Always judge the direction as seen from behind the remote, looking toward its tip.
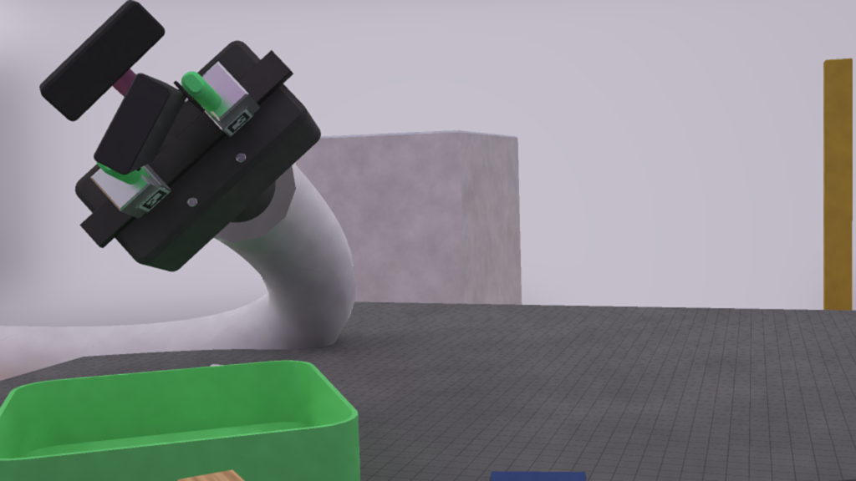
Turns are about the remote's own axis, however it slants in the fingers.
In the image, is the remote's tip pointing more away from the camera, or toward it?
Toward
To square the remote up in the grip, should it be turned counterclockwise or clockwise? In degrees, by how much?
Counterclockwise, 19°
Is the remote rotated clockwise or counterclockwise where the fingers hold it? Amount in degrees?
Clockwise, 19°
